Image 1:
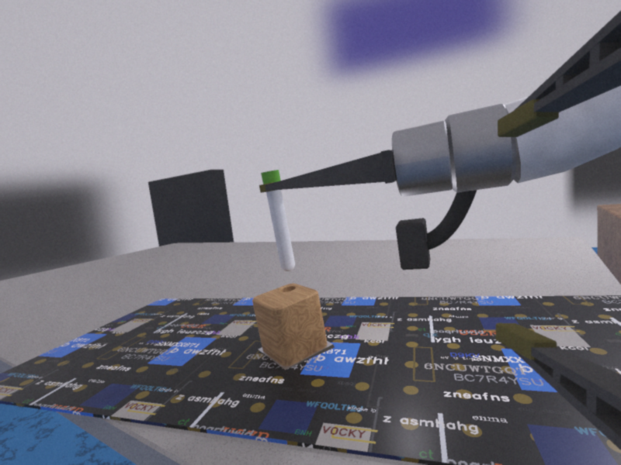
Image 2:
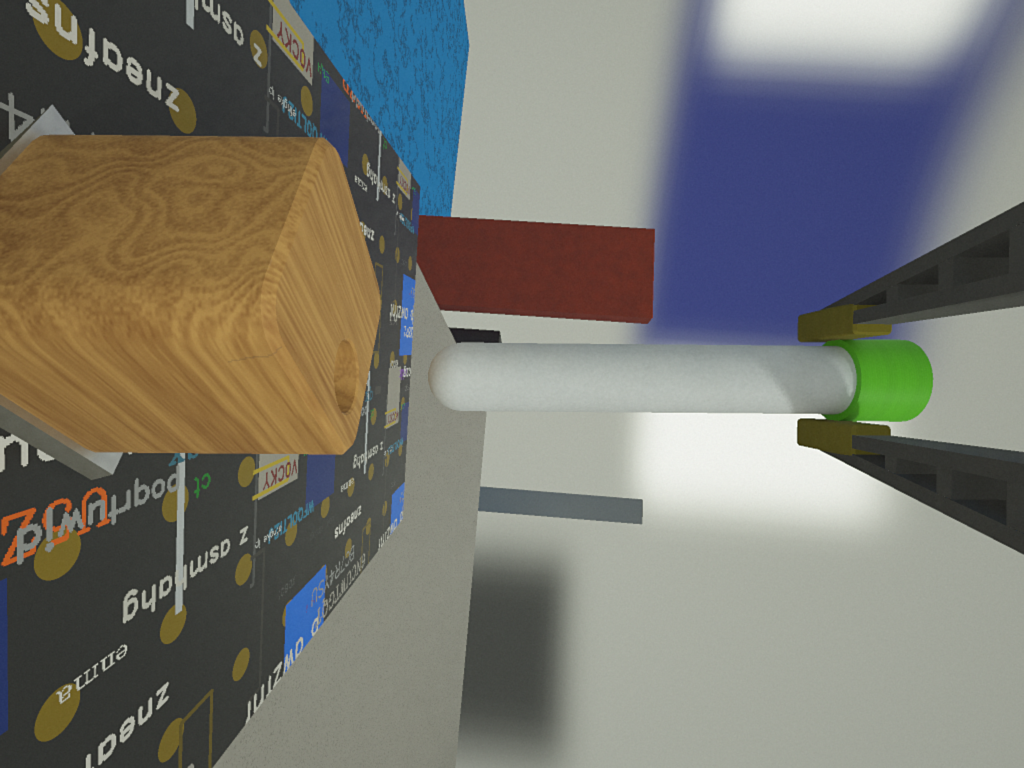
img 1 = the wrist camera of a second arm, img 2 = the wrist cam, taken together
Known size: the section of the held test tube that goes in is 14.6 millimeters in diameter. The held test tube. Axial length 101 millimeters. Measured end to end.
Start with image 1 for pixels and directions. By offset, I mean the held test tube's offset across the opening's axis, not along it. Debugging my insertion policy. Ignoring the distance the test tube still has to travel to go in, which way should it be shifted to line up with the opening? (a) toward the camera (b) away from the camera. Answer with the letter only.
b

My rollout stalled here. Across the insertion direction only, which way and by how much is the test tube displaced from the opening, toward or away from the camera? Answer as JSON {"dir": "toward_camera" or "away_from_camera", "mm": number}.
{"dir": "toward_camera", "mm": 2.7}

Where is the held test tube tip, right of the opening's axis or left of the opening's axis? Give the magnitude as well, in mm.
4.7 mm right

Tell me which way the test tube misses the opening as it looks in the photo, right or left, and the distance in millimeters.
Right, 4.7 millimeters

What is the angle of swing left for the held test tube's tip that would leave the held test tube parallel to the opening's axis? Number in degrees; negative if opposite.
0

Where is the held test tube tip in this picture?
(289, 270)

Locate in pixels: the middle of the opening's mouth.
(287, 288)

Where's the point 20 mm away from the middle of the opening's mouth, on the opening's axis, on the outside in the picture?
(284, 270)

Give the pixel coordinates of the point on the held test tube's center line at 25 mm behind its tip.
(284, 247)

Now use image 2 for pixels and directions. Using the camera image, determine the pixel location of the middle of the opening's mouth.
(347, 376)

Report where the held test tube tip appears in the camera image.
(429, 376)

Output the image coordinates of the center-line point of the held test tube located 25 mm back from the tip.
(546, 377)

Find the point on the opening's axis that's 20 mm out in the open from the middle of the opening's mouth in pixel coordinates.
(436, 377)

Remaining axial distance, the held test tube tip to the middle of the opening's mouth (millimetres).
19.1 mm

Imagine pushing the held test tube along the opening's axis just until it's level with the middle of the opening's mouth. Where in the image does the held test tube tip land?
(339, 375)

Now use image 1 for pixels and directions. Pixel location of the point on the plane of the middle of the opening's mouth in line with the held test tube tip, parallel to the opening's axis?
(292, 288)
